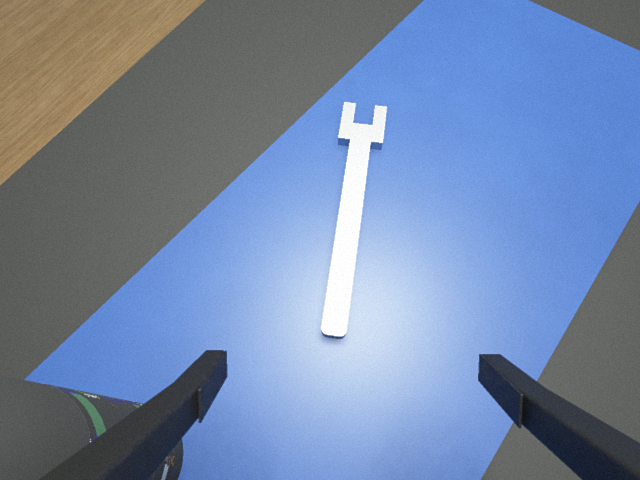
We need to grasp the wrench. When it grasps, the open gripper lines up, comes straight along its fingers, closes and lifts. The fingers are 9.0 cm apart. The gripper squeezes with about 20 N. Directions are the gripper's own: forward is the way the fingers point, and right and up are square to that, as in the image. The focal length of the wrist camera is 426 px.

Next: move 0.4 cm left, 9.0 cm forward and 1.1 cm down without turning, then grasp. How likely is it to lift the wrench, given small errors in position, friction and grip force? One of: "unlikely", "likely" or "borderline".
borderline

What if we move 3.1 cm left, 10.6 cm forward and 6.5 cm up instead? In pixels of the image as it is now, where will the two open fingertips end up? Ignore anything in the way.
(215, 190) and (366, 191)

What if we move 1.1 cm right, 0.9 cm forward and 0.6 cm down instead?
(262, 371) and (499, 374)

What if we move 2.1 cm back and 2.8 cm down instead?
(212, 474) and (499, 479)

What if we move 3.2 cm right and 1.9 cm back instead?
(314, 387) and (601, 391)
